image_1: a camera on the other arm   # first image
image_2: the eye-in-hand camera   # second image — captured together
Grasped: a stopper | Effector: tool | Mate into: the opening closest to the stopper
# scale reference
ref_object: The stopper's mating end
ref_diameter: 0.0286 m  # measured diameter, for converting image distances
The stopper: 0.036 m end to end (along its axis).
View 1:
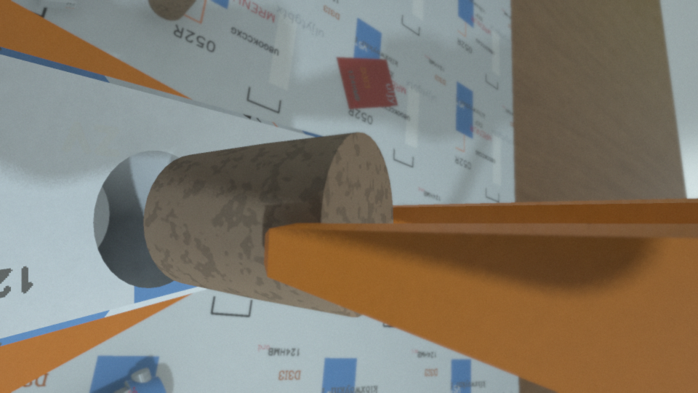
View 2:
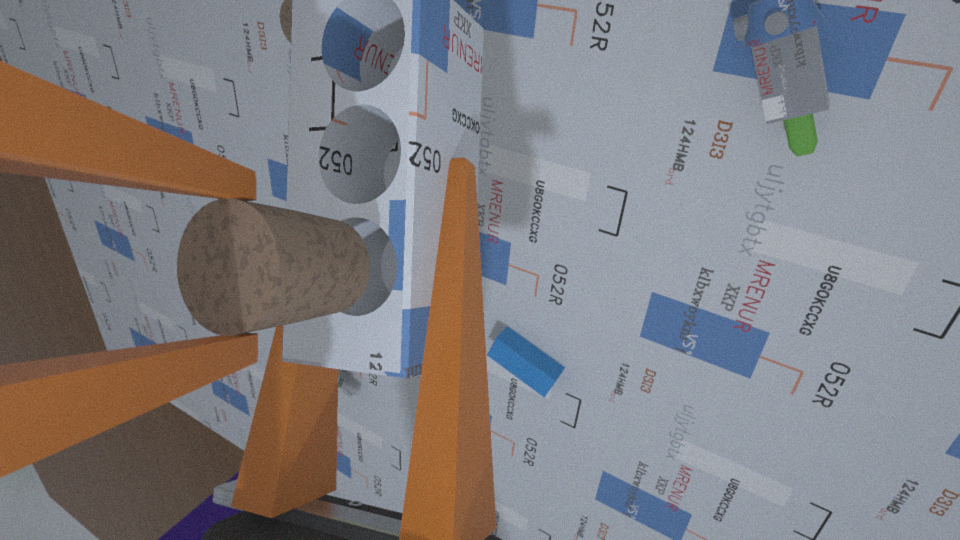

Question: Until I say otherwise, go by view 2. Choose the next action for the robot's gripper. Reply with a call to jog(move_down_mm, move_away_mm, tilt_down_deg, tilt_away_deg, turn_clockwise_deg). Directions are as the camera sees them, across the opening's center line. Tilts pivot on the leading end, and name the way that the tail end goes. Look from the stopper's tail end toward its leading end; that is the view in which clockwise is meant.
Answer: jog(0.1, -0.2, 0, 0, 0)
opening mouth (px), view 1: [159, 218]
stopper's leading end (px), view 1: [198, 218]
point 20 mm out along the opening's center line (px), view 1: [233, 221]
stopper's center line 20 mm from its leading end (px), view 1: [281, 221]
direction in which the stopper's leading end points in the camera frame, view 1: [-0.91, 0.00, 0.42]
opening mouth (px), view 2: [354, 266]
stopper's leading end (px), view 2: [330, 266]
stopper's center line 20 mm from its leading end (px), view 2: [278, 266]
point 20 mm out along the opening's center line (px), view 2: [309, 267]
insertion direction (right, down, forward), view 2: [0.40, -0.01, 0.92]
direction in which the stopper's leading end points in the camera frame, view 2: [0.40, -0.01, 0.92]
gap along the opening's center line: 11.0 mm
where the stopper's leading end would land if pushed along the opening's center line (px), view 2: [354, 266]
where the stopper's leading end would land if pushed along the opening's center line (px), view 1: [159, 217]
